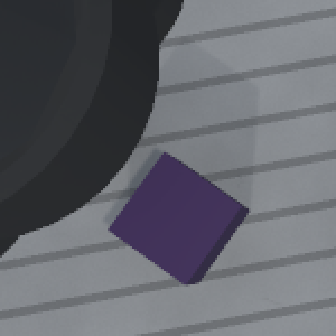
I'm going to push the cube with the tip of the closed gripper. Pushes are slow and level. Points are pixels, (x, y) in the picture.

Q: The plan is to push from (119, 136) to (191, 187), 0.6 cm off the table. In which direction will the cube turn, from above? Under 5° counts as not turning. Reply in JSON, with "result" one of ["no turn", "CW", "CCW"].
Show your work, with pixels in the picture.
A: In the picture, it goes mostly right.
The center of mass is at (182, 219). Projected to the push's height, it's at (186, 220).
The push's line passes above the center of mass.
Pushing right, above the center of mass, turns it clockwise.
Answer: {"result": "CW"}
